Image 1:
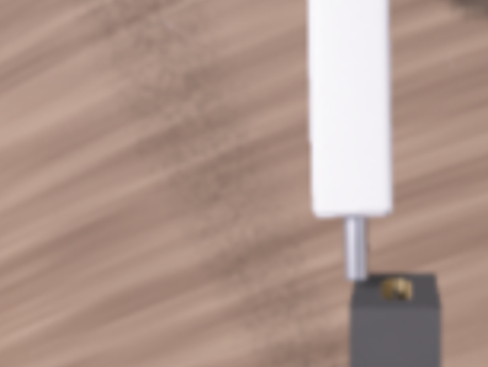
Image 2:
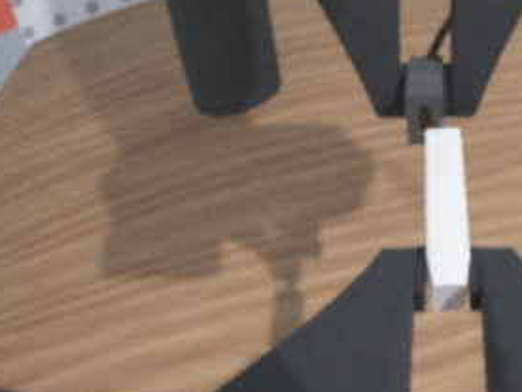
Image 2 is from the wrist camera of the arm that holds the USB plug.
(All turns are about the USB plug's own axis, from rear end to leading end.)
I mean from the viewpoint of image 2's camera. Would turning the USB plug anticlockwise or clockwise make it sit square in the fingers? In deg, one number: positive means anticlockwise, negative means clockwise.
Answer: 0
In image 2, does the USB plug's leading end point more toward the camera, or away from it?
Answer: Away
